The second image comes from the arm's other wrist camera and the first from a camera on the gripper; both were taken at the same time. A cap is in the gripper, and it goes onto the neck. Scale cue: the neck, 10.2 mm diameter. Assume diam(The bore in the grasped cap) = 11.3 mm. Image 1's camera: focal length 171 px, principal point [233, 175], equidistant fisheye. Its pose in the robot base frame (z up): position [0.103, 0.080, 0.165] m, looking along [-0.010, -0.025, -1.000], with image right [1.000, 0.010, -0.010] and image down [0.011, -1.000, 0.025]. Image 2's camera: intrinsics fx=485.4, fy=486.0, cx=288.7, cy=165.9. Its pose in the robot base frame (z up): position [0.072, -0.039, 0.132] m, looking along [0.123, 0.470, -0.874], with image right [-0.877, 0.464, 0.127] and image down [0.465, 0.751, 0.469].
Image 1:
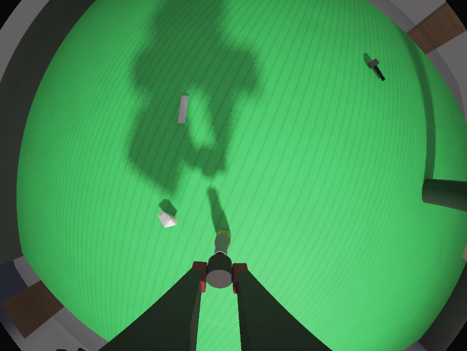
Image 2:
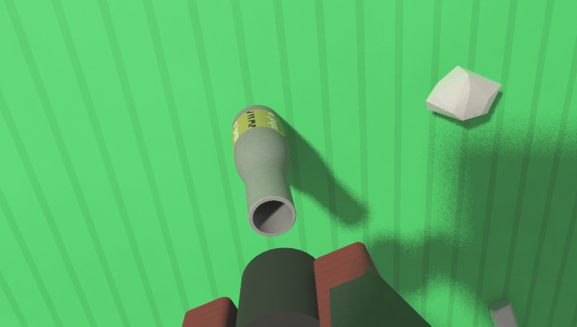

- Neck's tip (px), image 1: [220, 256]
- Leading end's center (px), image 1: [220, 262]
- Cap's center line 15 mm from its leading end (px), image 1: [219, 277]
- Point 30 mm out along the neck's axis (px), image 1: [215, 279]
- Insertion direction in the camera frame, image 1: [0.01, -0.03, 1.00]
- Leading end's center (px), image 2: [284, 282]
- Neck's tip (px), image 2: [272, 217]
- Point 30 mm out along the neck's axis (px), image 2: [291, 325]
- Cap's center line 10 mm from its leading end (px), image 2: [284, 320]
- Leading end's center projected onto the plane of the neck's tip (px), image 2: [275, 232]
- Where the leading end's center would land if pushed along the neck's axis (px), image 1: [221, 252]
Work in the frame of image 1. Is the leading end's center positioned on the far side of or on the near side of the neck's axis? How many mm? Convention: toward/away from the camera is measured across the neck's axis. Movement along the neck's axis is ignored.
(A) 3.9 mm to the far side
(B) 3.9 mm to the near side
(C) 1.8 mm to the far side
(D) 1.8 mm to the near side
B
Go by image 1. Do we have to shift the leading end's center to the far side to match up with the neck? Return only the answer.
Yes
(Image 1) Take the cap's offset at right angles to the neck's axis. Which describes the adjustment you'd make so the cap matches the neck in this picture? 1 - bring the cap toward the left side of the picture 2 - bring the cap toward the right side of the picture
1
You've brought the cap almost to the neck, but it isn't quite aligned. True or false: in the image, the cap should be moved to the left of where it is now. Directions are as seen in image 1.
True
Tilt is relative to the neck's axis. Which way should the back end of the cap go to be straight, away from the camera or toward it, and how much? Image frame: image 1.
Toward the camera, 6.2 degrees.
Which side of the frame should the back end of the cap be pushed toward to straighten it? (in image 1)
Left
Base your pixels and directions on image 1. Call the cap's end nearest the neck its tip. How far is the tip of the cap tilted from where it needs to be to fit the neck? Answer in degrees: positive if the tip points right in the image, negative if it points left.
-4.7°
